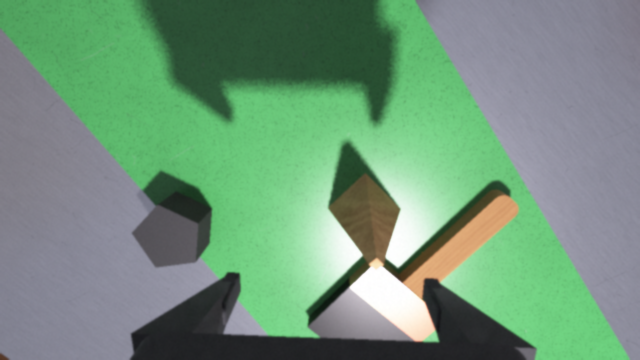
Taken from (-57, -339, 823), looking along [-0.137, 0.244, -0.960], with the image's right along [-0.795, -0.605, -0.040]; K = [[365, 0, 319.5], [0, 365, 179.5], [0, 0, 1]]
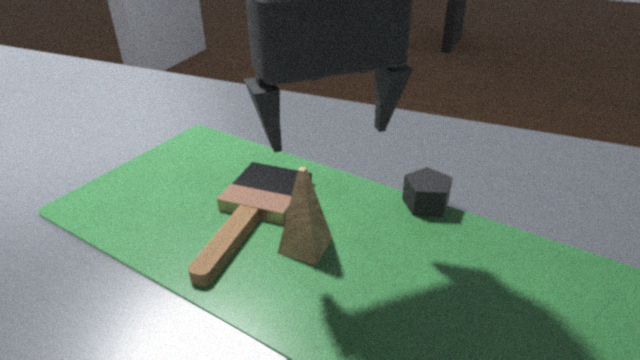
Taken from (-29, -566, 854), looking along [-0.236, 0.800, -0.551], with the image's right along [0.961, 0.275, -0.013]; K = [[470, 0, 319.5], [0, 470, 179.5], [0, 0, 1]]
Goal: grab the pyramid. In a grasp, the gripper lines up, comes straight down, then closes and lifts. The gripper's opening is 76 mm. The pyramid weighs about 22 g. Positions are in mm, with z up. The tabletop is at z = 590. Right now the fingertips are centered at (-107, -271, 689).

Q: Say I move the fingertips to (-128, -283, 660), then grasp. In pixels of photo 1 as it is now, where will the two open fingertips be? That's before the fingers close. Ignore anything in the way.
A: (302, 257) and (456, 261)

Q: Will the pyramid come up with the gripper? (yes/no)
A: yes

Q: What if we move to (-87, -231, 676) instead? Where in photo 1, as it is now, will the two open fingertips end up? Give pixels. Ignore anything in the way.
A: (166, 302) and (325, 307)

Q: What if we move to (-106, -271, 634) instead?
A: (263, 227) and (398, 231)

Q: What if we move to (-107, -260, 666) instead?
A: (238, 273) and (395, 278)
